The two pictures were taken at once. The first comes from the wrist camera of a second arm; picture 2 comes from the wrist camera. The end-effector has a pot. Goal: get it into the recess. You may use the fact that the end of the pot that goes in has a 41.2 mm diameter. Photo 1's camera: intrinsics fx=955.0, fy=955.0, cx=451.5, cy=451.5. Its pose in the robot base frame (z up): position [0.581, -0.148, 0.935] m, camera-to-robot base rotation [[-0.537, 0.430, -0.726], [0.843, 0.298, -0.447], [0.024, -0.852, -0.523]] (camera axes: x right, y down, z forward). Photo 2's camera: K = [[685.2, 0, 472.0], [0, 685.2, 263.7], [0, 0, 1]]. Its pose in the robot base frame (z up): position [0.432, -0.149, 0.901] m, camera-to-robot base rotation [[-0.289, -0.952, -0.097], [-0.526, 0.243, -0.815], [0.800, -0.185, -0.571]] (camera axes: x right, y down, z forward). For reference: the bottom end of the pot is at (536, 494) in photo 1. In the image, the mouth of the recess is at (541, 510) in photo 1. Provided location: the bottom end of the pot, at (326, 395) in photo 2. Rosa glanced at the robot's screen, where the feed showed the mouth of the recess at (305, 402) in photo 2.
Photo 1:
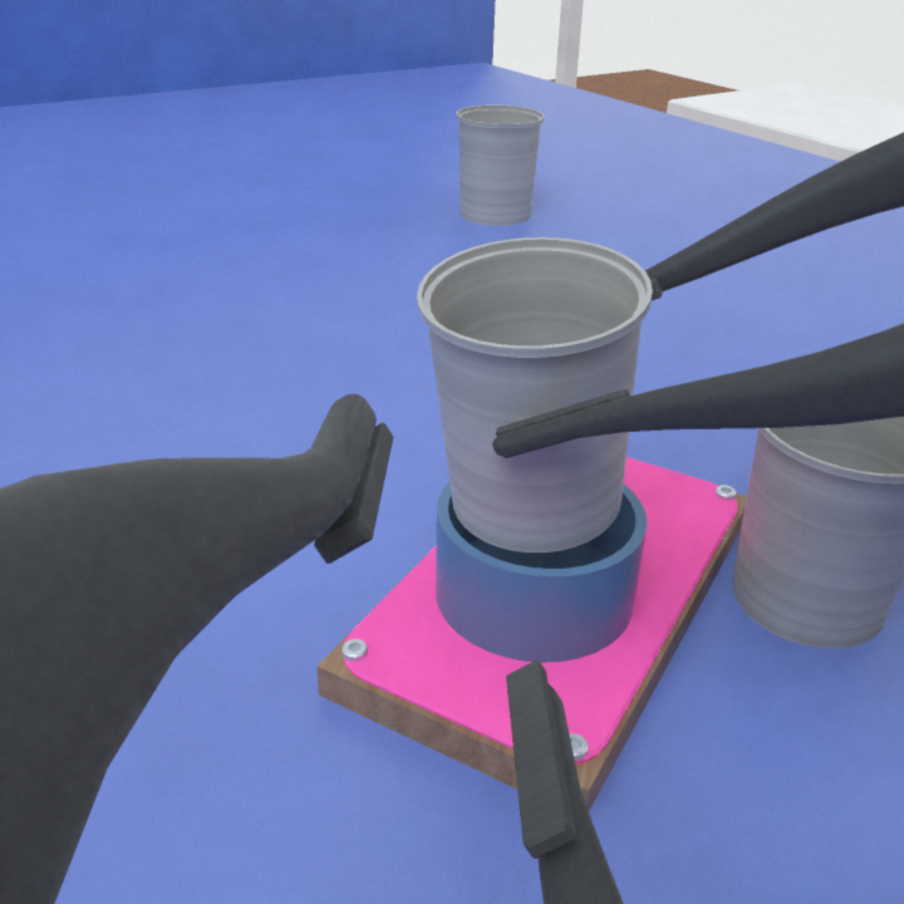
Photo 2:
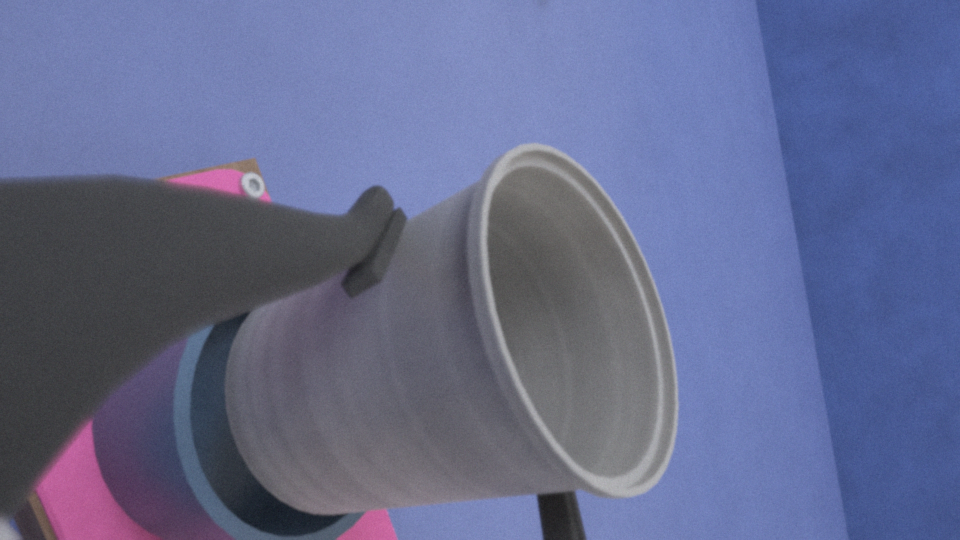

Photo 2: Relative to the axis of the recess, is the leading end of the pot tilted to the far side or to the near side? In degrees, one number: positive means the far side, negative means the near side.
1
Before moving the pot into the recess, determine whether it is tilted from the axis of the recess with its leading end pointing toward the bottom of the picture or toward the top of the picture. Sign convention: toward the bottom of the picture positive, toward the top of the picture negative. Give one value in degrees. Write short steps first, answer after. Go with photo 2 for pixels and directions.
Leading end at (326, 395)
50 mm back along its center line: (555, 321)
If it were straight, that would be at (568, 368)
The difference has a component of 47.3 px toward the top of the picture
At about 7.15 px/mm, that's 47.3 / 7.15 = 6.6 mm
Its back end leans asin(6.6 / 50) = 8° that way, so its leading end points toward the bottom of the picture
Answer: 8
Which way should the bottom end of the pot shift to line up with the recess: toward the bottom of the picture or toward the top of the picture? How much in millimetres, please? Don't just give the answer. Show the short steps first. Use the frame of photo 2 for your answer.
Leading end at (326, 395), recess at (305, 402)
Gap along the axis ≈ 4.2 mm
Pushed straight in, it lands at (311, 396)
Its miss has a component of 4.6 px toward the top of the picture
Scale that way ≈ 5.49 px/mm
Offset = 4.6 / 5.49 = 0.8 mm
Answer: Down, 0.8 mm
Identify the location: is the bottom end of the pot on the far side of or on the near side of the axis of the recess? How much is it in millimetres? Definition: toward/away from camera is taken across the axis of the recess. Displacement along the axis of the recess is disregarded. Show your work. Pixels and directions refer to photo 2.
Photo 2: leading end at (326, 395), recess at (305, 402)
Photo 1: leading end at (536, 494), recess at (541, 510)
Let g be the gap along the axis, d the offset away from photo 2's camera, and s the offset downward in photo 2
s ≈ -0.8 mm
In photo 2 it looks 3.8 mm out along the axis: 0.64 g + 0.77 d = 3.8
In photo 1 it looks -1.6 mm across the axis (right is positive): -0.72 d + 0.69 s = -1.6
Solving: g = 4.2 mm, d = 1.5 mm
Answer: Far side, 1.5 mm
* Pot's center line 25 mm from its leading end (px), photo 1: (535, 410)
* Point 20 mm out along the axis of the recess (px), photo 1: (547, 440)
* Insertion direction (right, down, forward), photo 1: [-0.02, 0.85, 0.52]
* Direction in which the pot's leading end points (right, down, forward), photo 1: [0.06, 0.79, 0.61]
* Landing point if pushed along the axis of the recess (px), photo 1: (535, 508)
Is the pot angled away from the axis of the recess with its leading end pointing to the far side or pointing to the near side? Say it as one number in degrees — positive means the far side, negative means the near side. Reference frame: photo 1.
6
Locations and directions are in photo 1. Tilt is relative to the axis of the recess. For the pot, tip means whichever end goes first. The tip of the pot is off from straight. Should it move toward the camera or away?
toward
